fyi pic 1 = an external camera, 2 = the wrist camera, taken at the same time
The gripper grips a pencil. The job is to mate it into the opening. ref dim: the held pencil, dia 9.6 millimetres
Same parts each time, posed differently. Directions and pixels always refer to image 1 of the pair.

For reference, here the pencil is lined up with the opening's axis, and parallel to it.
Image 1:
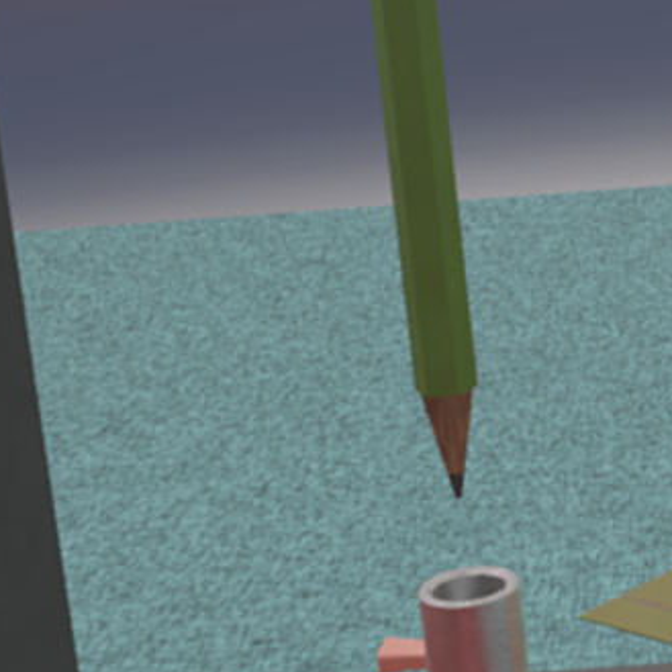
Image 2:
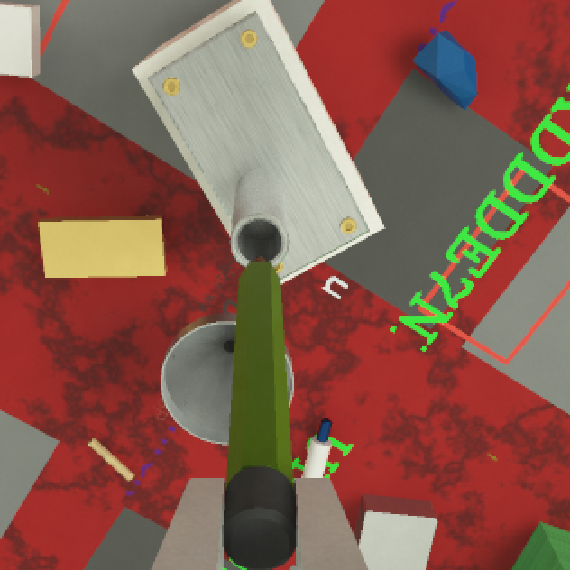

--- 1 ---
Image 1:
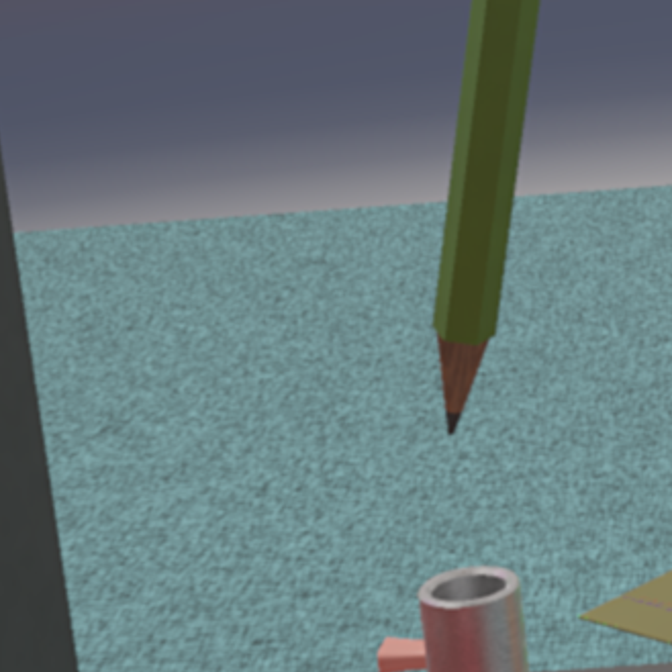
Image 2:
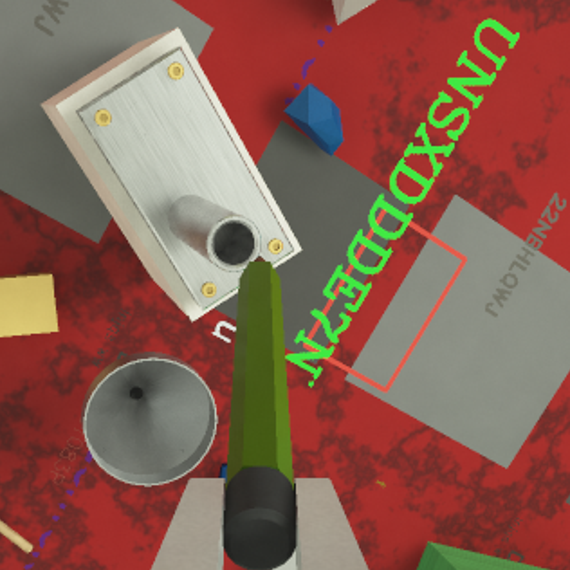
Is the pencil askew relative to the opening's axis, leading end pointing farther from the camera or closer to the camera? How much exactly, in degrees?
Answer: farther, 12°
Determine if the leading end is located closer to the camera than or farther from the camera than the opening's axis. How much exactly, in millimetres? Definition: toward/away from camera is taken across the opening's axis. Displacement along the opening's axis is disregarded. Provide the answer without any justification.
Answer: farther, 0.4 mm
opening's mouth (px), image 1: (468, 584)
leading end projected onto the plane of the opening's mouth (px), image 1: (467, 583)
